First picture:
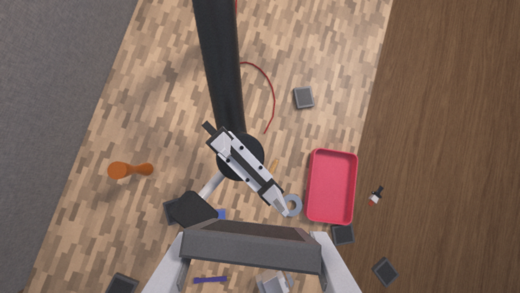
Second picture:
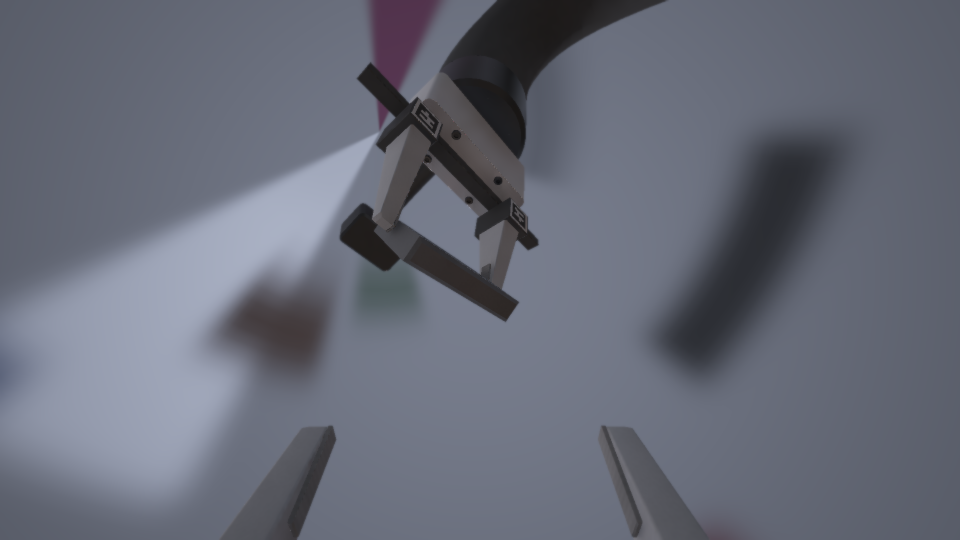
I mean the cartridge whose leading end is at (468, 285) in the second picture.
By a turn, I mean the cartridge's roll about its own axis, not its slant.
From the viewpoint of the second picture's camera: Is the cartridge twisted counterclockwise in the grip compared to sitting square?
yes
